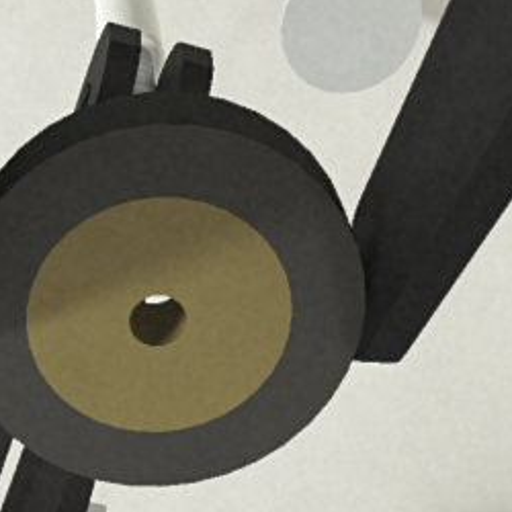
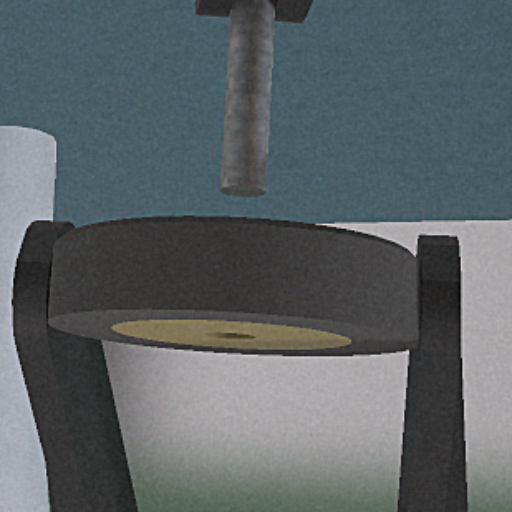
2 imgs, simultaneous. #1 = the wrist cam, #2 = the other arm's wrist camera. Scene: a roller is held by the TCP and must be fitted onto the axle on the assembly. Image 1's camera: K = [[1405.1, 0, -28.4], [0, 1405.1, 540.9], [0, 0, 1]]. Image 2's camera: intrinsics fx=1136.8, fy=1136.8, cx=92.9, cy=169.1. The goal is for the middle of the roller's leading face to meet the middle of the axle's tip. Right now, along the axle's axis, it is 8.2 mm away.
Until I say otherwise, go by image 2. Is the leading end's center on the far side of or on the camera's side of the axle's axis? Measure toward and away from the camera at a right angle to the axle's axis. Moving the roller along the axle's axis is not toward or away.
Camera's side
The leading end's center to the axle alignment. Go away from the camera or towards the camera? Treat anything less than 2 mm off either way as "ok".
Away
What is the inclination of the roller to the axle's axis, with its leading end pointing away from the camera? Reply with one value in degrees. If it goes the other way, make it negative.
-1
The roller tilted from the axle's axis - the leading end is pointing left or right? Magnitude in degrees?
1° left
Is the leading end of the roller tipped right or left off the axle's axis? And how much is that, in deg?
1° left
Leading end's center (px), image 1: [154, 278]
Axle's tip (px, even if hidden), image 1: [149, 221]
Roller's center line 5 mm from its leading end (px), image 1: [156, 300]
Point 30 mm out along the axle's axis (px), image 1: [165, 359]
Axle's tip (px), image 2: [242, 191]
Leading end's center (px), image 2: [233, 253]
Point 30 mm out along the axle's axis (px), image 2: [228, 446]
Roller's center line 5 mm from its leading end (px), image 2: [231, 296]
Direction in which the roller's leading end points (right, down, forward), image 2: [0.07, -0.97, 0.24]
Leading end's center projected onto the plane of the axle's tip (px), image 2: [237, 185]
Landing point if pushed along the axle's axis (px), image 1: [150, 244]
